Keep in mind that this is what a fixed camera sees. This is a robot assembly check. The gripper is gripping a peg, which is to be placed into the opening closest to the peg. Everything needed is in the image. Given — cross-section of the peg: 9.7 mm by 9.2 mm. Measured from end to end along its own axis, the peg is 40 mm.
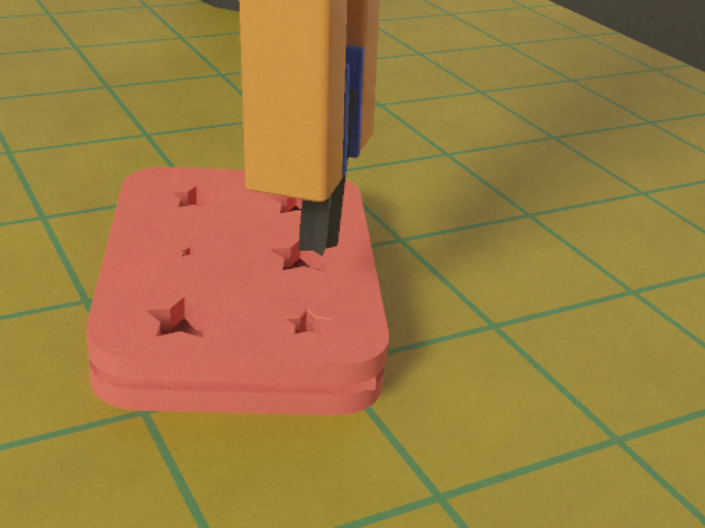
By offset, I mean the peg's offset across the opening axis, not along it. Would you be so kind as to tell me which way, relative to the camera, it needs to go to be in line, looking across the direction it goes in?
Toward the camera
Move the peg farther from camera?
No
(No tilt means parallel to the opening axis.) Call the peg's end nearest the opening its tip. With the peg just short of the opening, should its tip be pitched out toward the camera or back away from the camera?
Out toward the camera
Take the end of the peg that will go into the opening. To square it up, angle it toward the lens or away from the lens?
Toward the lens
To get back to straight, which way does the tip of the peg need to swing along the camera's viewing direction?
Toward the camera
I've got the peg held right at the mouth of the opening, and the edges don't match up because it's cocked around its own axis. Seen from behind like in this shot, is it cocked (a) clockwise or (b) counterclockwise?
a
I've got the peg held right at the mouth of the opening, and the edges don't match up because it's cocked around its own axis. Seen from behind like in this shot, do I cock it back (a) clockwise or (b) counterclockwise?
b
